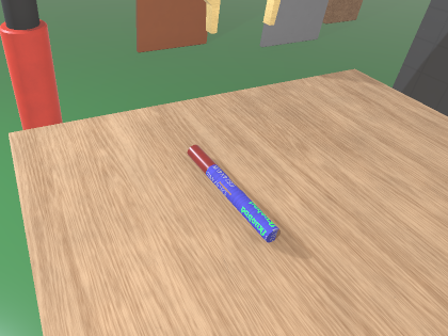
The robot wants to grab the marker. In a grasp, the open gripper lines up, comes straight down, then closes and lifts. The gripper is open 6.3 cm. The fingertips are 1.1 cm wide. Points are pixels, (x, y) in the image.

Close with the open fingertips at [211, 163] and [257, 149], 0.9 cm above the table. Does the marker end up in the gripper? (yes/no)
no
